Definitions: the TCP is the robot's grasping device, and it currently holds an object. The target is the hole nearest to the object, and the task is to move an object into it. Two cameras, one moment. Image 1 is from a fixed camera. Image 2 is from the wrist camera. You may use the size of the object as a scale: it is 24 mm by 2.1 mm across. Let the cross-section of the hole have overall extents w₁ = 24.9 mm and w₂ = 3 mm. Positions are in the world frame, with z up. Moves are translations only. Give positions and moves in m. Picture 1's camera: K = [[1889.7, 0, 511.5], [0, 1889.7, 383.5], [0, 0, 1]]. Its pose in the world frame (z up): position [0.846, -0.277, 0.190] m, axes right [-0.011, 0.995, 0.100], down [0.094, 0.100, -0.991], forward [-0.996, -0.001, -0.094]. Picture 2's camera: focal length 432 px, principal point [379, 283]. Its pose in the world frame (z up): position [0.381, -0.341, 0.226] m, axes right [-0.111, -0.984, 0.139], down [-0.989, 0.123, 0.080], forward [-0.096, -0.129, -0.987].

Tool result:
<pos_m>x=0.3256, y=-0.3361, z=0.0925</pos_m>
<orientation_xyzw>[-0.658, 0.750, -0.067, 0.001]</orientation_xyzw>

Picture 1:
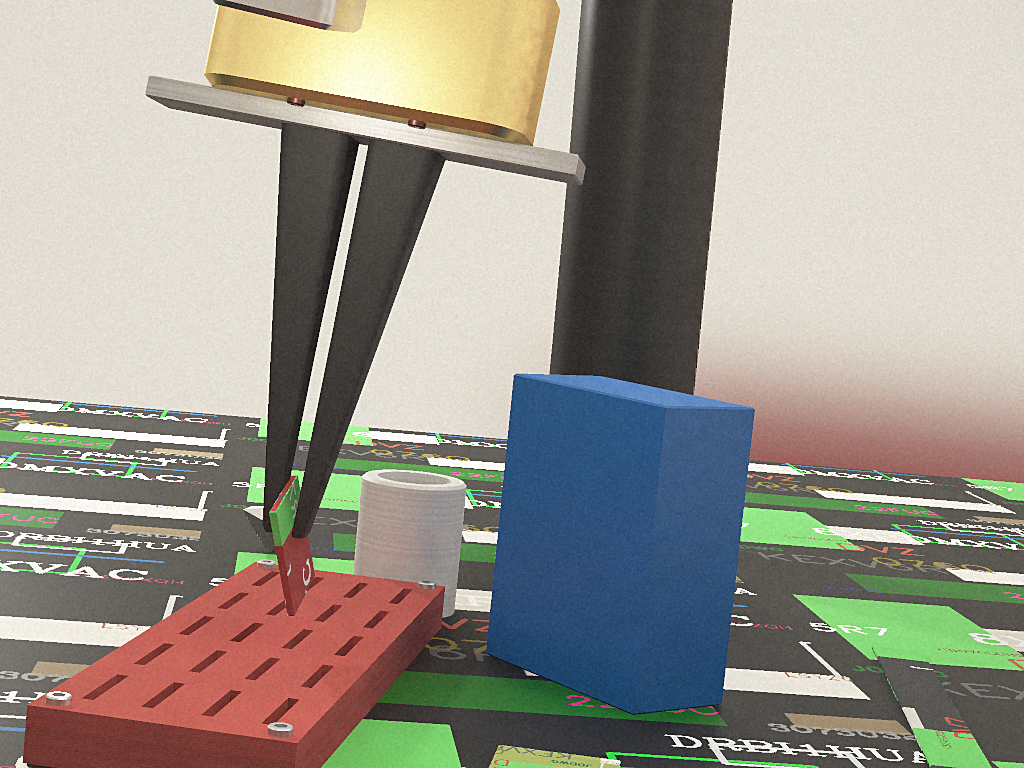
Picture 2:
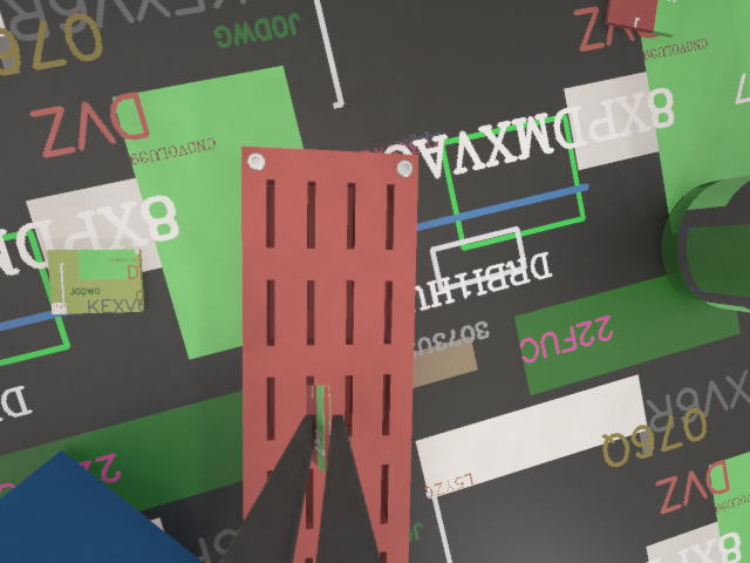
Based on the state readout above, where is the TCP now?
x=0.3256, y=-0.3361, z=0.0925

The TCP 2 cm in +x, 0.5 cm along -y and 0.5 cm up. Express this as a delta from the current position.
x=0.0200, y=-0.0050, z=0.0050

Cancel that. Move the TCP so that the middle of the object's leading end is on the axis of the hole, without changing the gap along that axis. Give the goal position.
x=0.3254, y=-0.3360, z=0.0925
